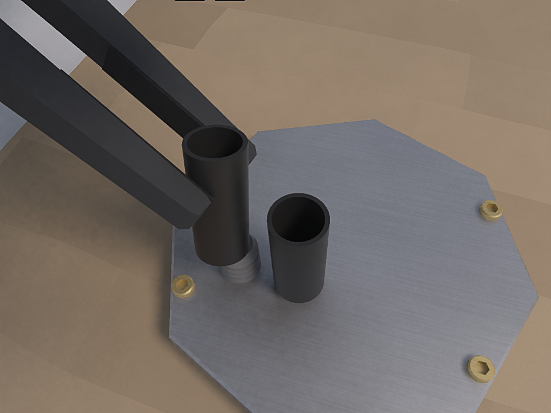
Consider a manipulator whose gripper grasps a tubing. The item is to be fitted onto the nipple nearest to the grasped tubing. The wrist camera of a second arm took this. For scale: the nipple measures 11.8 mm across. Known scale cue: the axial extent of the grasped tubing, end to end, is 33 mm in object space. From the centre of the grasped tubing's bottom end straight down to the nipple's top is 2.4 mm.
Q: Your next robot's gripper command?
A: Swing the tubing's tail end 8° left and 13° toward the camera, pivoting on its leading end. Move the tubing 4 mm right and 1 mm away from the camera. Then push it straight on.
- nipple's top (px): [236, 243]
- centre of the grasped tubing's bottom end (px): [222, 246]
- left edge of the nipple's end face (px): [219, 248]
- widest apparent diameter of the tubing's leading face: 55 px
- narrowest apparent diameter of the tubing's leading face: 39 px
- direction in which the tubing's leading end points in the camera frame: [-0.02, 0.75, 0.66]
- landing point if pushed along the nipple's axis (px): [223, 250]
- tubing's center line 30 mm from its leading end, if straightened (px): [202, 178]
